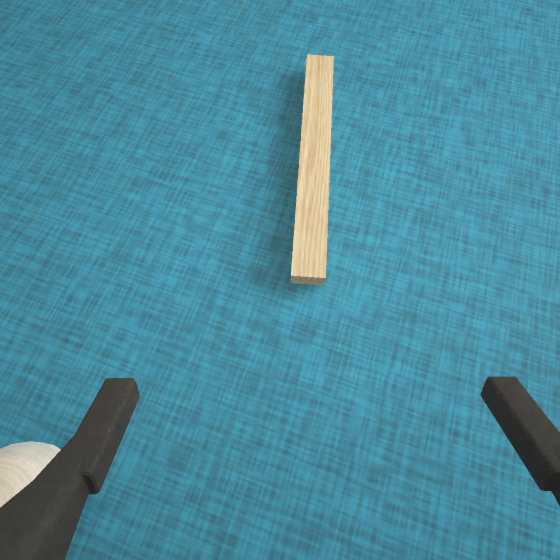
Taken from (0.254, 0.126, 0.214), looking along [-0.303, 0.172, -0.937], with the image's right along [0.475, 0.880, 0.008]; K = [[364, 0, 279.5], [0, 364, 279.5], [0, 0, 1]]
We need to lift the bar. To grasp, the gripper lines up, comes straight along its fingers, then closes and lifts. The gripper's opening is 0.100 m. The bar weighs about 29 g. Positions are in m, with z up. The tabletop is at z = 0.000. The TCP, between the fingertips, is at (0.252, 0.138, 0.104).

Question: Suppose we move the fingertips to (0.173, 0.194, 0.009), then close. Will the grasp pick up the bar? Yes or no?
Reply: Yes
